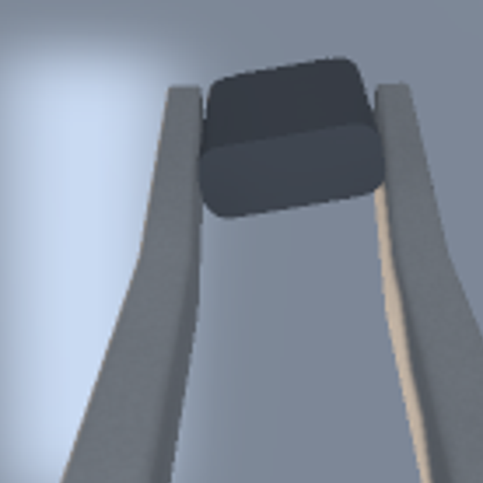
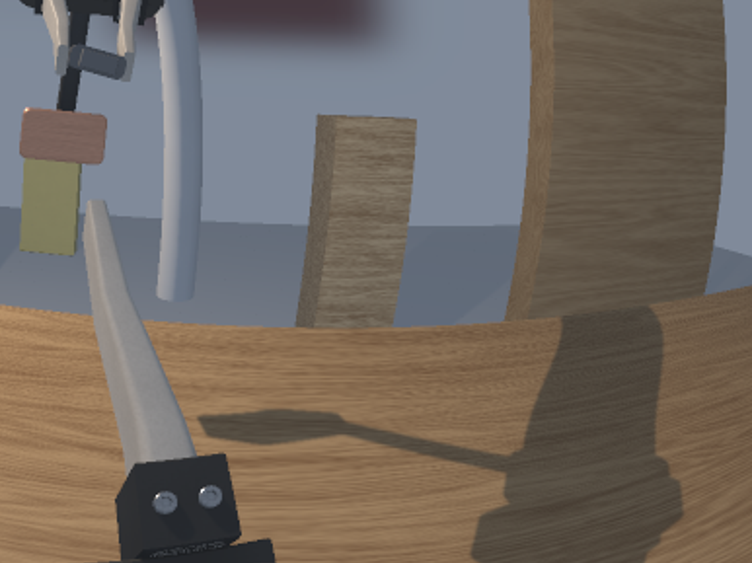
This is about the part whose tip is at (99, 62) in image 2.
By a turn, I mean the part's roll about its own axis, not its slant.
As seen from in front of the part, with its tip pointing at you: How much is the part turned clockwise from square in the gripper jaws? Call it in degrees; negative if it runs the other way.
10
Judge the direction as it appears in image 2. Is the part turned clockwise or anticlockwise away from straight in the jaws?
clockwise
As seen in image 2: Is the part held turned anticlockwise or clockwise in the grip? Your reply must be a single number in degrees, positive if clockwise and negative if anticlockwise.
10
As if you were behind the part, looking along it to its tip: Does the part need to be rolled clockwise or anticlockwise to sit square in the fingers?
clockwise
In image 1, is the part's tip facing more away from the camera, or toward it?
away
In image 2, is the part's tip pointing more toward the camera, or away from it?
toward
